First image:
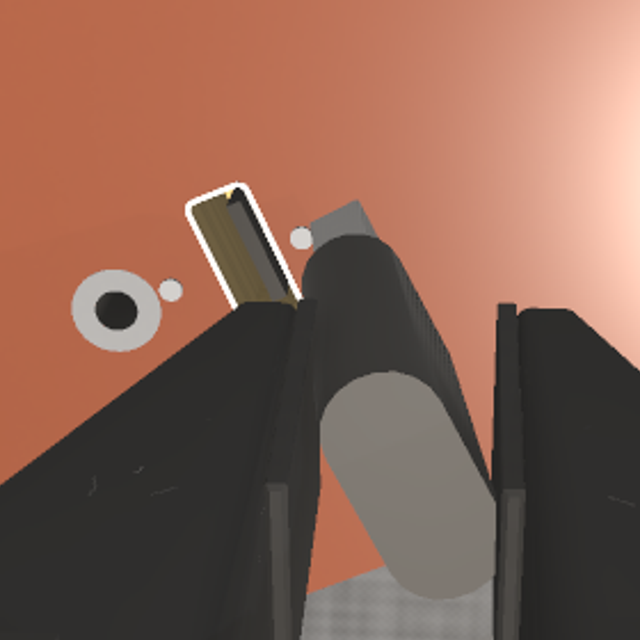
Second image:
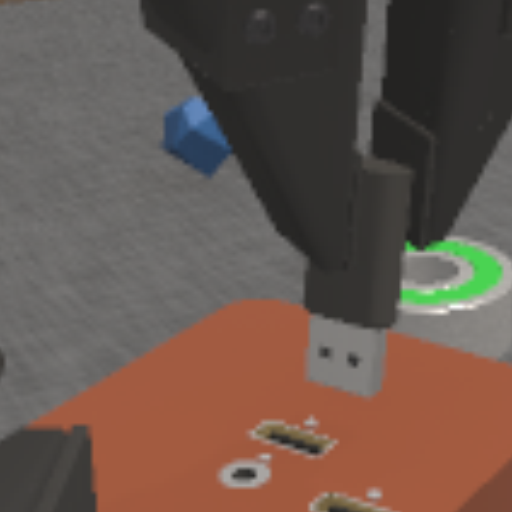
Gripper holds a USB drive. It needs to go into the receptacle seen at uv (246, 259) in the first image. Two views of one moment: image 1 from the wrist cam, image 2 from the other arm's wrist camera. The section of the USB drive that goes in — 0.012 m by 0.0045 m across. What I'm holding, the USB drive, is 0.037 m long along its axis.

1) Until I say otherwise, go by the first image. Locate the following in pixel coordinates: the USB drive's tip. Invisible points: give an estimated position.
(365, 270)

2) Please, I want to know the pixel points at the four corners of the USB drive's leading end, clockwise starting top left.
(308, 222), (357, 197), (421, 318), (373, 342)

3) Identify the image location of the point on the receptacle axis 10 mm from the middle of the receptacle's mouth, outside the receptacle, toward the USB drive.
(229, 307)

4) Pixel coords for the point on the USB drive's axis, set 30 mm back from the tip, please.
(403, 434)

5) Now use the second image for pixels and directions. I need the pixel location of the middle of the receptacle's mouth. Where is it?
(292, 438)

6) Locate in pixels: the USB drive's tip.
(343, 385)

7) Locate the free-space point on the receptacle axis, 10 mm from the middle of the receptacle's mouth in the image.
(290, 382)

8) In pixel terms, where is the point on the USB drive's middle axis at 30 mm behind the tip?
(359, 207)

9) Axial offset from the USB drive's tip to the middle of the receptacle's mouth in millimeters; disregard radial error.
5.6 mm

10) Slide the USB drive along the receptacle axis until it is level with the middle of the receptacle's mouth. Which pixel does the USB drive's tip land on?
(343, 415)

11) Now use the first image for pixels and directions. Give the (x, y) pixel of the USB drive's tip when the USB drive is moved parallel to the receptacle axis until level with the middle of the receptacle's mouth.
(369, 245)

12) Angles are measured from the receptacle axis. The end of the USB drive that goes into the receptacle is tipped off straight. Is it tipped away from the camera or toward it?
away

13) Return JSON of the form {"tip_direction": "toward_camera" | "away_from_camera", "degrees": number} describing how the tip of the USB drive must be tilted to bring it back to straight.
{"tip_direction": "toward_camera", "degrees": 4}

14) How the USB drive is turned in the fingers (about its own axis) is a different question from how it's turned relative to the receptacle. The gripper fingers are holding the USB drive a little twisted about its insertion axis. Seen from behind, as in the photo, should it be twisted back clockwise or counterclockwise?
Clockwise

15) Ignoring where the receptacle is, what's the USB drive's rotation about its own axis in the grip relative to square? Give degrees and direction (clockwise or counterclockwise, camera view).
27° counterclockwise

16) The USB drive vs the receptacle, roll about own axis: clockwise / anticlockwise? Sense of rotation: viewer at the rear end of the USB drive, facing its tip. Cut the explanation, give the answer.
Anticlockwise

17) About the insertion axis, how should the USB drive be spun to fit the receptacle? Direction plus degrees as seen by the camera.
CW 3°

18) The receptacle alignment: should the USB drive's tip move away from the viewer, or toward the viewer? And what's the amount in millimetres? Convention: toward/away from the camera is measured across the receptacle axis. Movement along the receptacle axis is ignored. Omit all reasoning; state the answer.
Away, 3.9 mm

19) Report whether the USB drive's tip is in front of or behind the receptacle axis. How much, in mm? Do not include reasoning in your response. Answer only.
In front, 3.9 mm

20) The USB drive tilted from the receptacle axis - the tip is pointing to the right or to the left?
Left

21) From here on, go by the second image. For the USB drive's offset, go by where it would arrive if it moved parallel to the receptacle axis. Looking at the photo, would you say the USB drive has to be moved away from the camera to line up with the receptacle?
No

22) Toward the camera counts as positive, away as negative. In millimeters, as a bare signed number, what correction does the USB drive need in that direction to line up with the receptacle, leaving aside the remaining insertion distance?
6.8
